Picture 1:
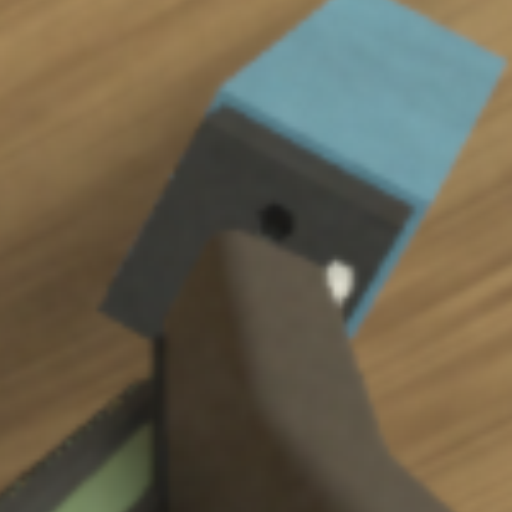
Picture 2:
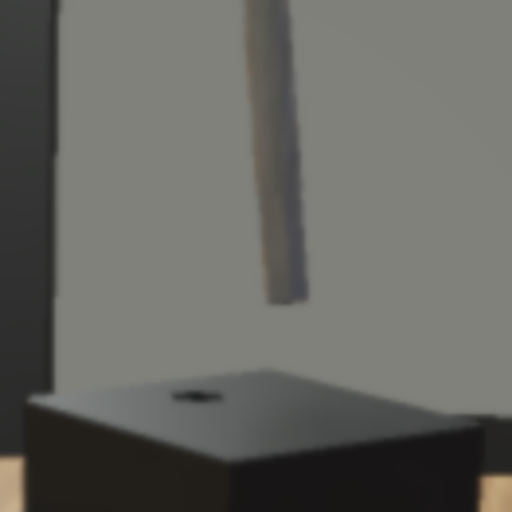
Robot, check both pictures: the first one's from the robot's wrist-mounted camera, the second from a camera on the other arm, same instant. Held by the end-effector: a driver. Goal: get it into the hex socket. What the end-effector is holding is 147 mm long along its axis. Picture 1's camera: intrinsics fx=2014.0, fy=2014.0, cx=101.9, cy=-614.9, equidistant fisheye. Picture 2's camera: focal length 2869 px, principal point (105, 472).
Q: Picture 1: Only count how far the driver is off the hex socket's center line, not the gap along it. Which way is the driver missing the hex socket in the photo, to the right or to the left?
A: It's missing it to the right.

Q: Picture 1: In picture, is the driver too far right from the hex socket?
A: Yes

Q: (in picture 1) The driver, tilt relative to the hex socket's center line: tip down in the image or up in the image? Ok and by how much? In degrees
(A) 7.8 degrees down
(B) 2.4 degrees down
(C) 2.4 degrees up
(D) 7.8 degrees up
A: A

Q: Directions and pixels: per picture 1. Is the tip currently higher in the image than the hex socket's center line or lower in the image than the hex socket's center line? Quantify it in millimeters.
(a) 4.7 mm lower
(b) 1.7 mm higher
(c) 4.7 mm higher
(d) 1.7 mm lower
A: a

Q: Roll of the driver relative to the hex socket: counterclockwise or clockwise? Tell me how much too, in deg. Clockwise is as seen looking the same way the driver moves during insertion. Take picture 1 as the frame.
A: Can't tell exactly from this view: probably between 16.0 degrees clockwise and 19.0 degrees counterclockwise. I'd look again from closer, or from another side.

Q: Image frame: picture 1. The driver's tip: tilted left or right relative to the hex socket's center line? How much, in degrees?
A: Left, 3.1 degrees
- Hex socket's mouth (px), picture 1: (274, 222)
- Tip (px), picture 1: (336, 278)
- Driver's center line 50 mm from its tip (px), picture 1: (273, 351)
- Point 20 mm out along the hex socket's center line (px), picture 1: (239, 264)
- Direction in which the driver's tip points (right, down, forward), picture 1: [0.23, 0.29, 0.93]
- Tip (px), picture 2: (287, 303)
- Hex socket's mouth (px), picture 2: (197, 396)
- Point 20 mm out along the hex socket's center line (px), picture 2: (203, 178)
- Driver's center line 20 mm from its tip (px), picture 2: (271, 86)
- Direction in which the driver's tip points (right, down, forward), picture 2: [0.08, 0.99, 0.11]
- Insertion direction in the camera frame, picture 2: [-0.02, 0.98, 0.22]
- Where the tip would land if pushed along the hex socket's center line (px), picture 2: (284, 385)
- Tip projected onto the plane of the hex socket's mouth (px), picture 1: (347, 261)

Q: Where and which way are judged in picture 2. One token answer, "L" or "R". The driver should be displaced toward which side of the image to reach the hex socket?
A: L

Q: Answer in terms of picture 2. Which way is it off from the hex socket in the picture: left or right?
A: Right
